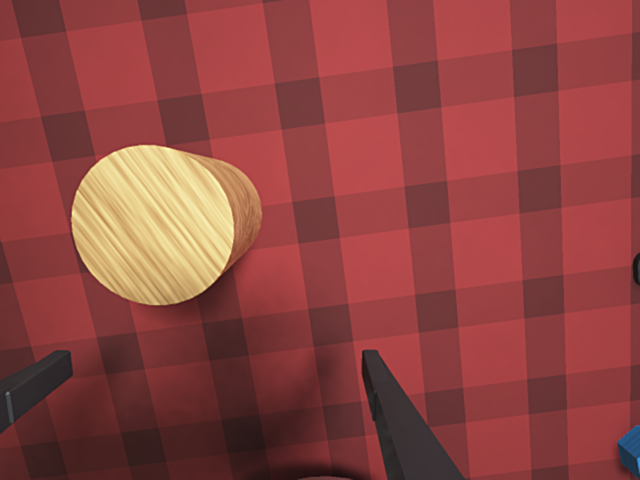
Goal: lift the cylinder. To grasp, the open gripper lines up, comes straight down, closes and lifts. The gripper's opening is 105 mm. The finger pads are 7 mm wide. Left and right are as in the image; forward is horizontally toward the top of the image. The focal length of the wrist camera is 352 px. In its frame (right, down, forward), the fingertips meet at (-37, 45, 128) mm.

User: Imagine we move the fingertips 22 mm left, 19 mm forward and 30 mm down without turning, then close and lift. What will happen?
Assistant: It slips out as the fingers close.

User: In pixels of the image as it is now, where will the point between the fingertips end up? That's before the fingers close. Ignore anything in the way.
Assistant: (185, 286)

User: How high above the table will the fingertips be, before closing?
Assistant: 35 mm

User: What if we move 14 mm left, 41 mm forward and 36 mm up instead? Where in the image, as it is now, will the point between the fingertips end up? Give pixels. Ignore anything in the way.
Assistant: (111, 280)

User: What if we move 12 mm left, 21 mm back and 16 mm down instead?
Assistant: (202, 390)
